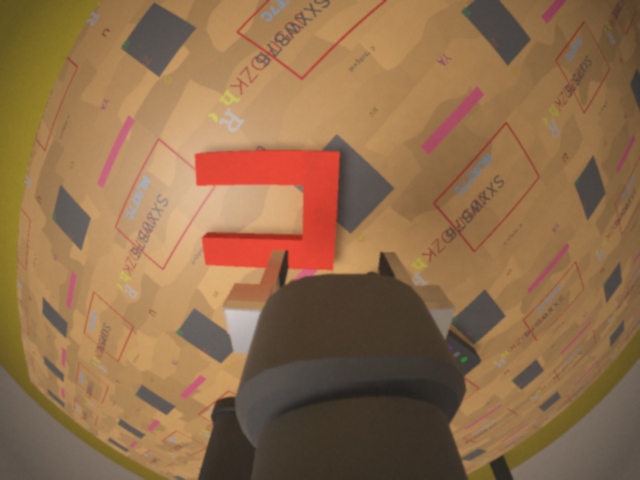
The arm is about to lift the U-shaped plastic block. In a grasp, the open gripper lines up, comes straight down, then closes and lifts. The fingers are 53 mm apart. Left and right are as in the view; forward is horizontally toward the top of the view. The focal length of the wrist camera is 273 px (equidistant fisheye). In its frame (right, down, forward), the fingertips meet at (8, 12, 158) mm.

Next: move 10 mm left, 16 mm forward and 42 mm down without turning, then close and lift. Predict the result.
It's held firmly, and lifts cleanly.
